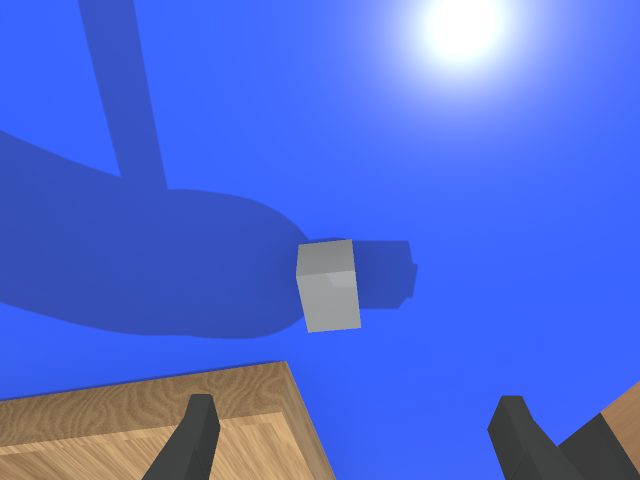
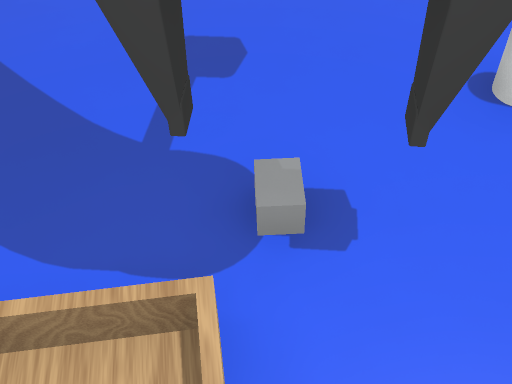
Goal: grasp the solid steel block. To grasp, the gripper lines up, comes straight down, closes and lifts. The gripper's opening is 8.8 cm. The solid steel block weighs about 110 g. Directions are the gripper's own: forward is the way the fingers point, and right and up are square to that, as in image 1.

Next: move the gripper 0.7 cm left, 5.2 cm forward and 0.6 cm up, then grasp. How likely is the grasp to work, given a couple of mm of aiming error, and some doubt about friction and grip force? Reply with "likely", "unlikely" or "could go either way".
likely
